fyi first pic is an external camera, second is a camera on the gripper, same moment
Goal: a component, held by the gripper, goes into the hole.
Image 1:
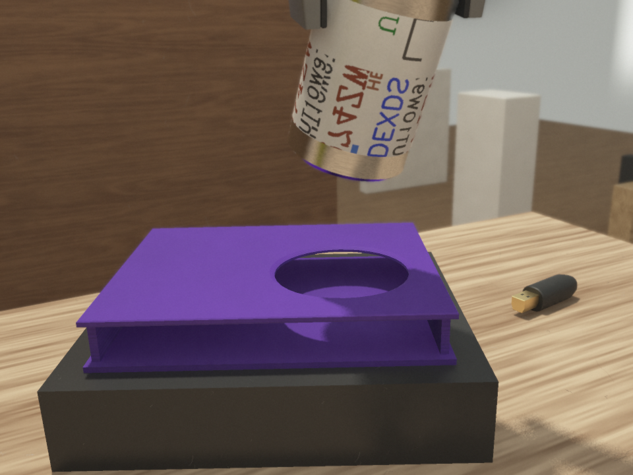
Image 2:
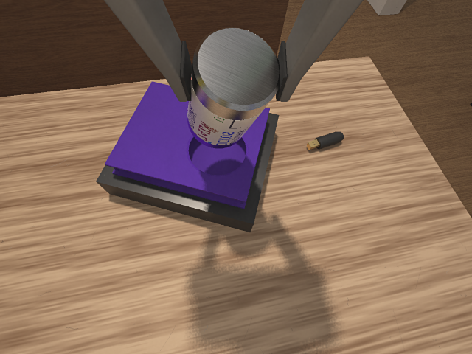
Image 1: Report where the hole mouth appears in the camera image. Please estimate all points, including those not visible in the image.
(341, 269)

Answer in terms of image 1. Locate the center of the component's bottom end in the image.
(345, 155)

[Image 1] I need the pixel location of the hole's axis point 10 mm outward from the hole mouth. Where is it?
(341, 245)

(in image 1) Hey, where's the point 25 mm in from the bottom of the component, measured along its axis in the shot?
(362, 91)

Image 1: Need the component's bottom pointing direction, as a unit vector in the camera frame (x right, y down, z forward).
[-0.22, 0.84, 0.50]

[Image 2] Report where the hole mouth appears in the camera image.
(217, 148)

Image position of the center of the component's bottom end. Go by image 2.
(216, 120)

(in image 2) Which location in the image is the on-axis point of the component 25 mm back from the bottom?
(222, 106)

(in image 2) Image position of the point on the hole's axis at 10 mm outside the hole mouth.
(217, 142)

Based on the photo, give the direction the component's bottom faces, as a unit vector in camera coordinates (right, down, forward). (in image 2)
[-0.22, 0.17, 0.96]

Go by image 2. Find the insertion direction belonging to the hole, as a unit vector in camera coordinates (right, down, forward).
[-0.04, 0.44, 0.89]

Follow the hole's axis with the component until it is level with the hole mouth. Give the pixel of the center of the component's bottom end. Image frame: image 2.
(217, 153)

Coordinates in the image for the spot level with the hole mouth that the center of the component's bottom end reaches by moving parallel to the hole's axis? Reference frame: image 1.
(346, 273)

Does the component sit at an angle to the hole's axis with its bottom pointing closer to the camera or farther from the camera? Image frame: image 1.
farther

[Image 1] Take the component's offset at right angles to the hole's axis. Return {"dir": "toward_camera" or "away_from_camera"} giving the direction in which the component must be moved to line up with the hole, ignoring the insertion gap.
{"dir": "away_from_camera"}

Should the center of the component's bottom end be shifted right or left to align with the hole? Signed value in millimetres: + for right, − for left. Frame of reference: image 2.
-0.2
